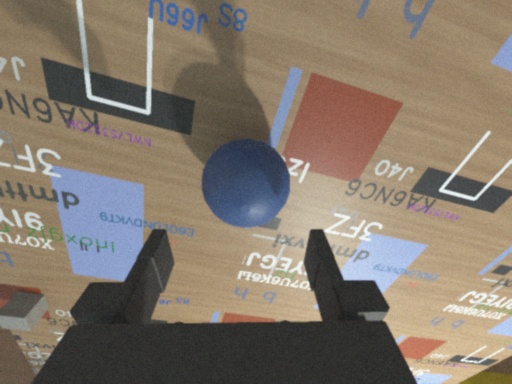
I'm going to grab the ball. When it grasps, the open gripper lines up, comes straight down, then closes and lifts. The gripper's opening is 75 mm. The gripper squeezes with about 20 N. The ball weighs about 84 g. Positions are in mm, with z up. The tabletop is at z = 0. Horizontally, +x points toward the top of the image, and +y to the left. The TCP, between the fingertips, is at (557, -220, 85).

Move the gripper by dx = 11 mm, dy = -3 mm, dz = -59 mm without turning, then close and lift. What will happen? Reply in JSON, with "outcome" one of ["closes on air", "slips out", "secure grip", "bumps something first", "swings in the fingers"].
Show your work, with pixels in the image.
Open fingertips: (196, 178) and (294, 179)
Their height above the table: 26 mm
Way in: clear.
The fingers overlap it by 38 mm from their tips.
Width at the pads: 64 mm
Once gripped, the pads press on it head-on.
Weight: about 84 g
Center of mass: (246, 183), 1 mm horizontally from the middle of where it's gripped
The pads can hold that.
Answer: {"outcome": "secure grip"}

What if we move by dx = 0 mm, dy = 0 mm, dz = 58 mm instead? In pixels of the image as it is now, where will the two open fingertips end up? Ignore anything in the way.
(115, 379) and (344, 374)

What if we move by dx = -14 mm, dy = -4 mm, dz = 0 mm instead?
(182, 264) and (309, 264)

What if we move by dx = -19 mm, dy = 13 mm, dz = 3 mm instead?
(153, 274) and (281, 273)

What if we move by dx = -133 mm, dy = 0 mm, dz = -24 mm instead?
(207, 327) and (284, 325)
